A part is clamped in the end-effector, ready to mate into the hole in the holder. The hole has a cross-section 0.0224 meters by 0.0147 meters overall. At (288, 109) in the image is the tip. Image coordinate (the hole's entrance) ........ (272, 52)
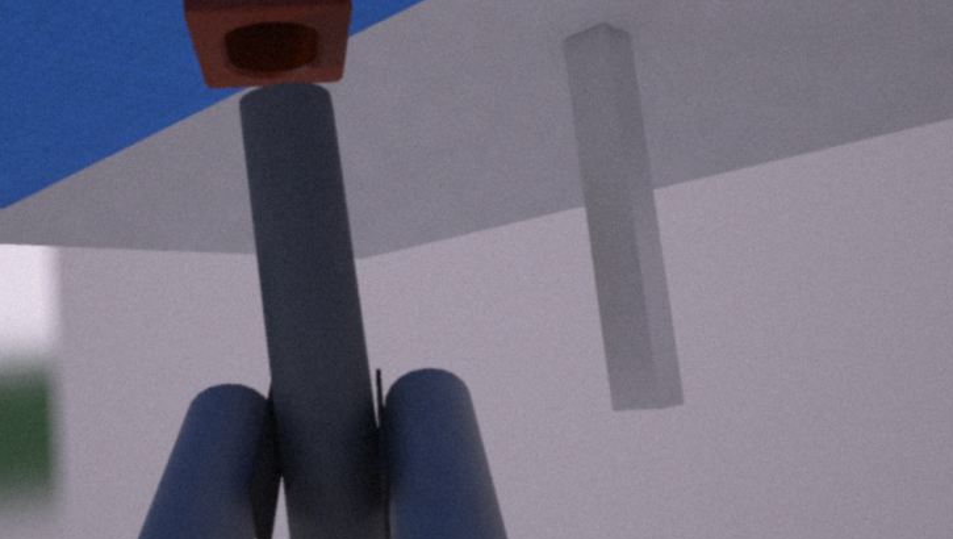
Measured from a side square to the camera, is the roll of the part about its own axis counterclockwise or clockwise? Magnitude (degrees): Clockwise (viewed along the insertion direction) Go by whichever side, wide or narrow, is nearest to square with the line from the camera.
4.4 deg counterclockwise
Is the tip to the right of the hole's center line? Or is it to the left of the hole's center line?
Right
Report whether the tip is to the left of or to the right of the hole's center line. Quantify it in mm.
1.7 mm right
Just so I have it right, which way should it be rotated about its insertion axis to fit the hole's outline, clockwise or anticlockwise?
Clockwise
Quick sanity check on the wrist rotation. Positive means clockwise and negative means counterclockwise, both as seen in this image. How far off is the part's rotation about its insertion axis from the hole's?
-6.1°
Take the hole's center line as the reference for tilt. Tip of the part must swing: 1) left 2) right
2
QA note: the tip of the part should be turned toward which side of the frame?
Right
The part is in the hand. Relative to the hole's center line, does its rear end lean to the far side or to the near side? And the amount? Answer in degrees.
2.9 deg to the near side
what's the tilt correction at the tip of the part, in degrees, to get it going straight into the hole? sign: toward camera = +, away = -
+2.9°
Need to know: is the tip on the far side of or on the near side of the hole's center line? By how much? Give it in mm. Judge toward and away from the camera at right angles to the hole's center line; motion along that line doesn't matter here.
0.3 mm to the far side
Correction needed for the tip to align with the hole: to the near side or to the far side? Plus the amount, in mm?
0.3 mm to the near side
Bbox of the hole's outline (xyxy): [224, 23, 318, 76]
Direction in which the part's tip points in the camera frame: [-0.14, -0.97, 0.19]
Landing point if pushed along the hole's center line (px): (283, 52)
